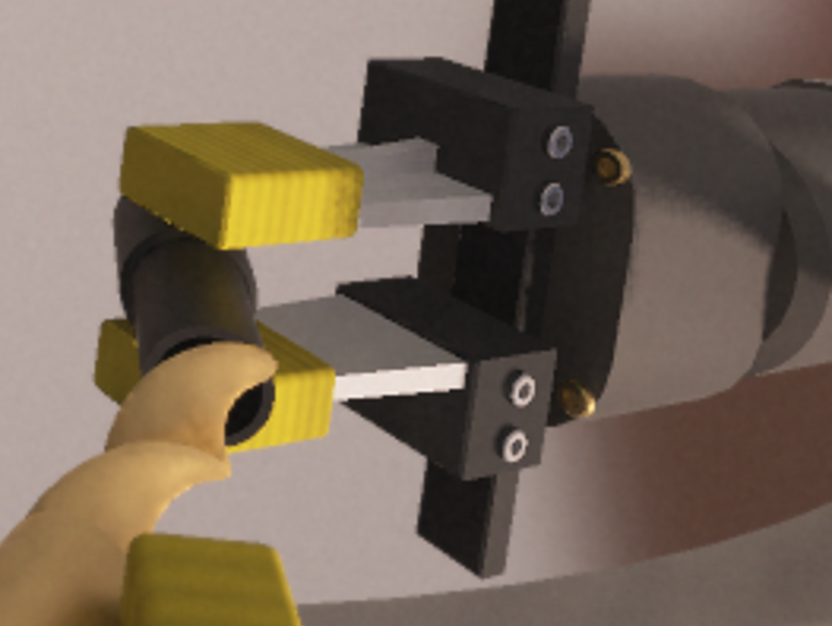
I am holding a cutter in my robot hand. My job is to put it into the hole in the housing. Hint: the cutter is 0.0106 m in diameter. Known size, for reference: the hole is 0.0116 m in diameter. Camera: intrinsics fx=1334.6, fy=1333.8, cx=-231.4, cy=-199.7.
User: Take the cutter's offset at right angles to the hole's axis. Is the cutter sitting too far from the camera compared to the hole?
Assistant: No
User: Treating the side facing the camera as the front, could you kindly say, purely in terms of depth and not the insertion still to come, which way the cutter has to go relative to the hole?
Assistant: Toward the back
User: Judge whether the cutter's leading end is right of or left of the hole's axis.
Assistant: Right
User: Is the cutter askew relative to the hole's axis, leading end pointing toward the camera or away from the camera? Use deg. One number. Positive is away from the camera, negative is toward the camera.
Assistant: 11
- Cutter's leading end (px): (225, 367)
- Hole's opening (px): (207, 387)
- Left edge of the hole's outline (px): (154, 393)
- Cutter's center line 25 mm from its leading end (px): (162, 457)
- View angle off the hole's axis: 28 degrees
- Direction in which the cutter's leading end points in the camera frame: [0.52, 0.05, 0.86]
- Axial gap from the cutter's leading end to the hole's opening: 9 mm
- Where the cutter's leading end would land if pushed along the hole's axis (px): (216, 329)
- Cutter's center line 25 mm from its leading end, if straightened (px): (260, 510)
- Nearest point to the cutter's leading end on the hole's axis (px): (216, 429)
